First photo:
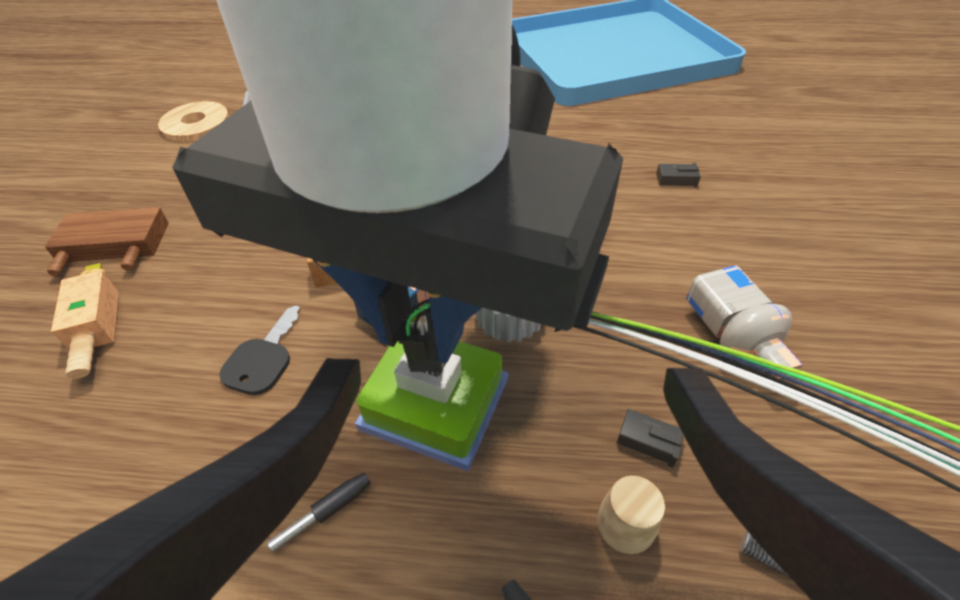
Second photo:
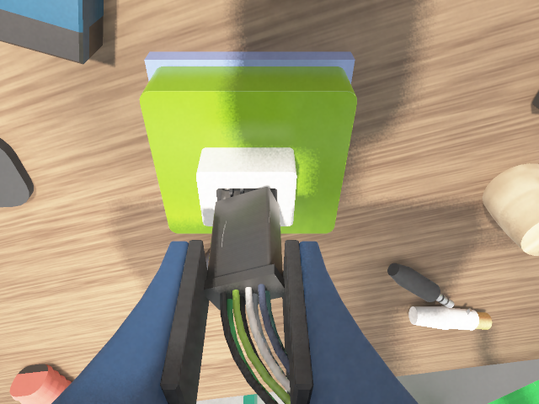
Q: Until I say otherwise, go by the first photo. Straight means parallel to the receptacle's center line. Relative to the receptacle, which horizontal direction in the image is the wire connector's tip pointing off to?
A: Right
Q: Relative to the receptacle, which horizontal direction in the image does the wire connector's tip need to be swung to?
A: Left
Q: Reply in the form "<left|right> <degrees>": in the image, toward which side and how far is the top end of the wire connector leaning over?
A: left 3
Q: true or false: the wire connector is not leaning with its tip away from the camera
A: false
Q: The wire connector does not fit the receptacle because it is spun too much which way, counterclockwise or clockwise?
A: counterclockwise
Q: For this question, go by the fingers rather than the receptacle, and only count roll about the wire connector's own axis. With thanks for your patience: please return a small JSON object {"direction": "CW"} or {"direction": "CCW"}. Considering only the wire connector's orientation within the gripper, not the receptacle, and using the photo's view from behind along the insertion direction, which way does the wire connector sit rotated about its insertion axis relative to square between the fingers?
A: {"direction": "CCW"}
